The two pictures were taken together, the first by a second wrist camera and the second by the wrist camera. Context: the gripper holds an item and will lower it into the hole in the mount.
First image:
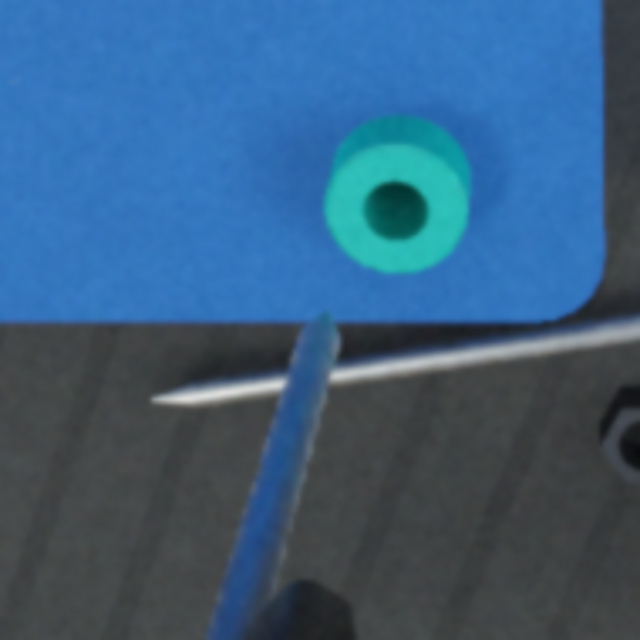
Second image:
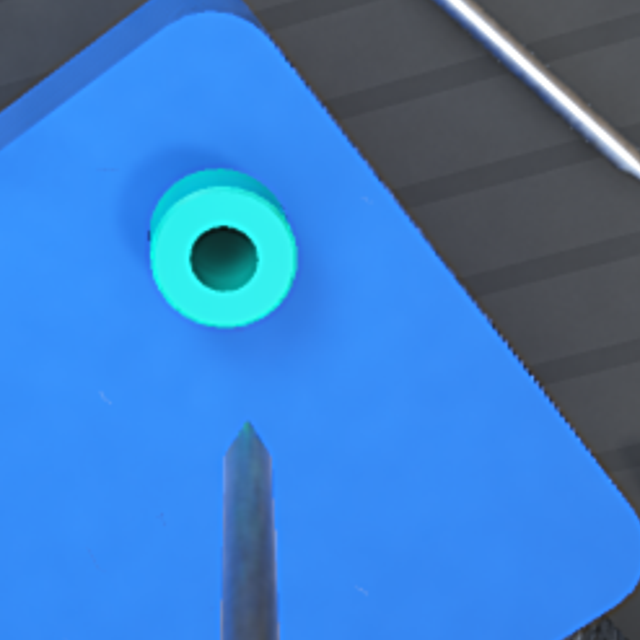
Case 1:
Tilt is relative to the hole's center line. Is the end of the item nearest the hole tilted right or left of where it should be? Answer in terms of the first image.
right
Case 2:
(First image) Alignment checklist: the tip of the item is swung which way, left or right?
right
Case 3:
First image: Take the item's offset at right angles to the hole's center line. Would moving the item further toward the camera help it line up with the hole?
No
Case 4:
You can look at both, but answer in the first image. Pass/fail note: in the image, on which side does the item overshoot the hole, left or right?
Left
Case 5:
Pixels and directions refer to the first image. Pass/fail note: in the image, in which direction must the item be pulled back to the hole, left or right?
Right
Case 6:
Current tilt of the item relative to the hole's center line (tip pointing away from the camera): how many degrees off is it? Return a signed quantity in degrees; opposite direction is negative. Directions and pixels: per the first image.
6
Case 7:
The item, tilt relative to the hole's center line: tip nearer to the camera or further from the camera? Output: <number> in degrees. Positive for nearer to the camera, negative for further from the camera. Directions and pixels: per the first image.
-6
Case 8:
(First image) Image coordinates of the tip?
(327, 313)
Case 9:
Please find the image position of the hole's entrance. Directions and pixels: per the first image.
(395, 211)
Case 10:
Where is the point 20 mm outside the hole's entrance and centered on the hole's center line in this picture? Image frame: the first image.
(378, 324)
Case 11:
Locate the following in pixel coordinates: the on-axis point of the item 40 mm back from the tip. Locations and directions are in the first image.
(251, 576)
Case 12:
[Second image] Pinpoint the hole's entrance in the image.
(223, 259)
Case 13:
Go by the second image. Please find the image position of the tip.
(248, 424)
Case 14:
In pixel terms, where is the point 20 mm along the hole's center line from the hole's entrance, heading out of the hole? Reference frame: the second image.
(242, 345)
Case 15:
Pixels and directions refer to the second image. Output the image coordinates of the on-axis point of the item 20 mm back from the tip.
(249, 603)
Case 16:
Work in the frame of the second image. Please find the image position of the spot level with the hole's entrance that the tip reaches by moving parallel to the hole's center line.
(225, 309)
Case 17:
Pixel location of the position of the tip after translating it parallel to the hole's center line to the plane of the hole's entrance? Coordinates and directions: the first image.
(352, 184)
